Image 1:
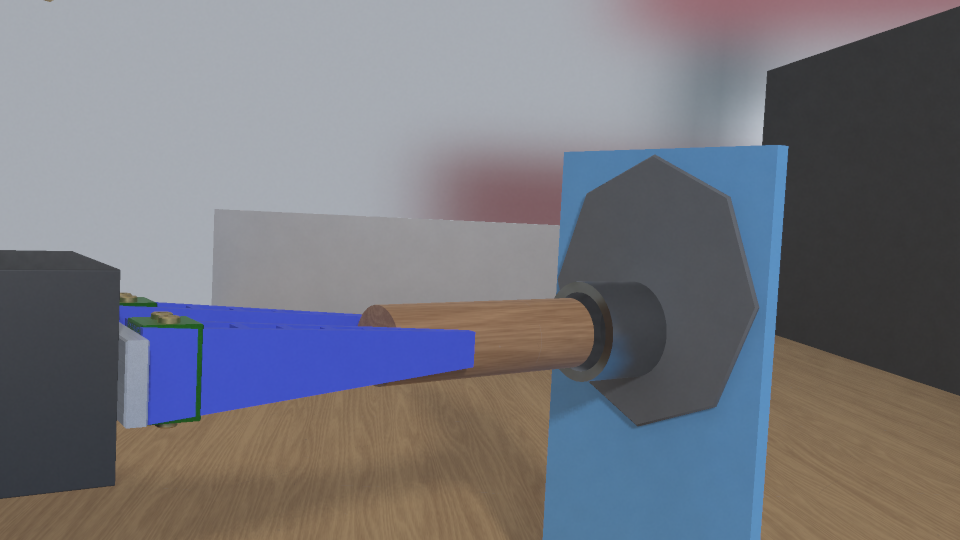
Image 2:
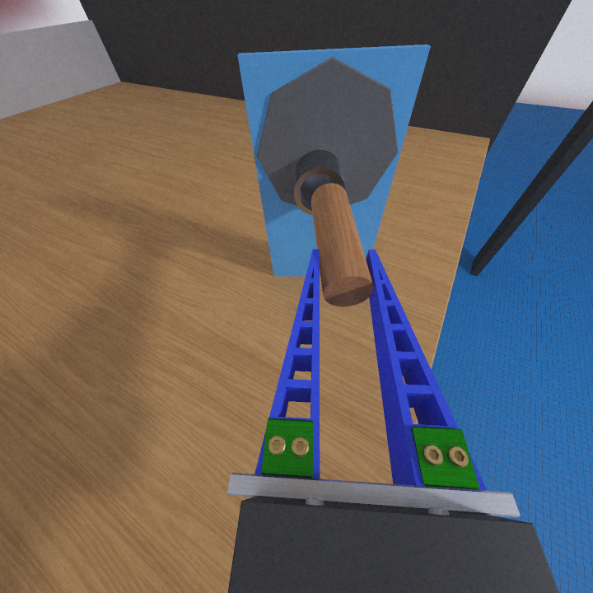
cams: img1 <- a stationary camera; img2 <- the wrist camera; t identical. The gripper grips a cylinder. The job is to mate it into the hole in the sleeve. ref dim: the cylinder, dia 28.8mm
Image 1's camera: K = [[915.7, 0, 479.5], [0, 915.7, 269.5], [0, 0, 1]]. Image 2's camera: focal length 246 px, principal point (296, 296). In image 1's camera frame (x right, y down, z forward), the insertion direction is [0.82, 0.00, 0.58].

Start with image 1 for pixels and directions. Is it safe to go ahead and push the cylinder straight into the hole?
Not yet. Swing the cylinder's rear end 3 degrees further from the camera, pivoting on its tip. Move the cylinder 7.2 mm further from the camera. Then slide it straight in.
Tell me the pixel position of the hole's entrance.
(578, 331)
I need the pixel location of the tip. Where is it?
(569, 332)
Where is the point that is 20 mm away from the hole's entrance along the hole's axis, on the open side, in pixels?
(542, 333)
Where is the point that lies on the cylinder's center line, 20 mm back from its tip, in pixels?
(533, 335)
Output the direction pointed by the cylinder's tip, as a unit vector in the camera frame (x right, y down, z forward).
[0.78, -0.01, 0.62]
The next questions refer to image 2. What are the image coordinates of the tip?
(328, 200)
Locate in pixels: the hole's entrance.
(319, 193)
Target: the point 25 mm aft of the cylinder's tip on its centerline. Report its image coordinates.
(332, 219)
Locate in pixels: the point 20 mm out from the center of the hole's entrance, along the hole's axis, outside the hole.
(320, 207)
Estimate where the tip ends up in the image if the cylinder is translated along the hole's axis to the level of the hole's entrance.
(328, 192)
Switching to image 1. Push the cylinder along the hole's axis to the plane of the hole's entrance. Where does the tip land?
(589, 331)
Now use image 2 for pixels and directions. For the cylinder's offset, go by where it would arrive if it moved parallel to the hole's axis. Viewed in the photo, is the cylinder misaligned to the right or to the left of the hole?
Right
